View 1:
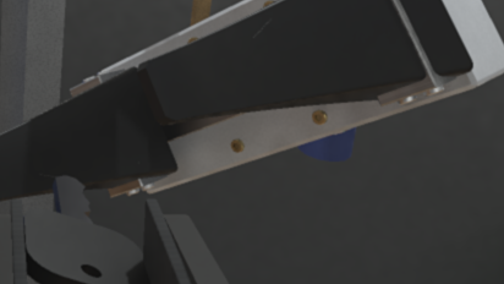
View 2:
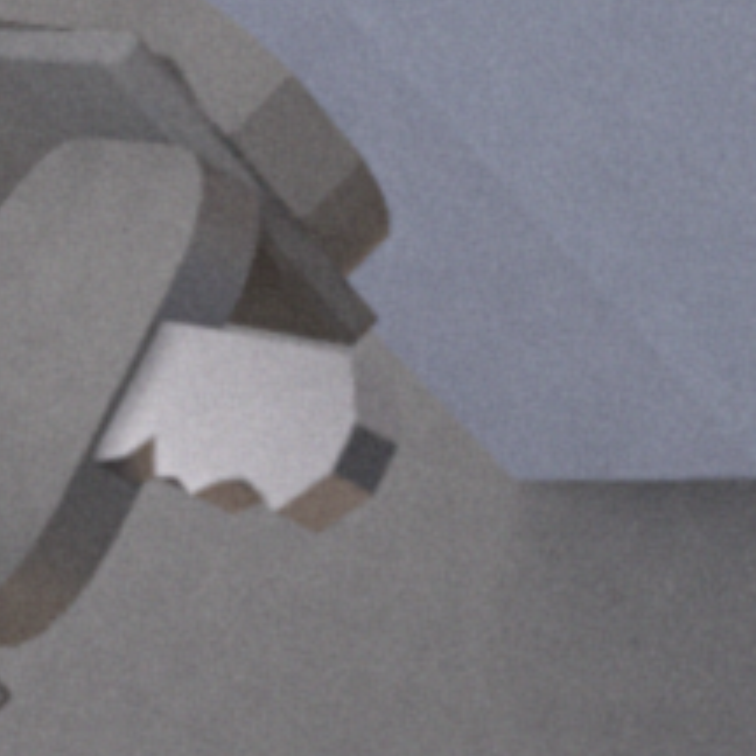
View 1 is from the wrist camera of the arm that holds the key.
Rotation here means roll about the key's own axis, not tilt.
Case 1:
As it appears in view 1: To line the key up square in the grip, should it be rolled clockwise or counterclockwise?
Counterclockwise

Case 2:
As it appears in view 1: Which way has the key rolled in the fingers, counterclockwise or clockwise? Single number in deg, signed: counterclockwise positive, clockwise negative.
-19

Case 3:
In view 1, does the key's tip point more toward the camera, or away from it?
Away

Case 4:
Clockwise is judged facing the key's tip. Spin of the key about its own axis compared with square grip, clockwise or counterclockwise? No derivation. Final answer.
Counterclockwise

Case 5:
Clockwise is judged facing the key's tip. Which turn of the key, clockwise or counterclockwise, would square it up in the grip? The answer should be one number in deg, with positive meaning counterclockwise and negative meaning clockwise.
-19
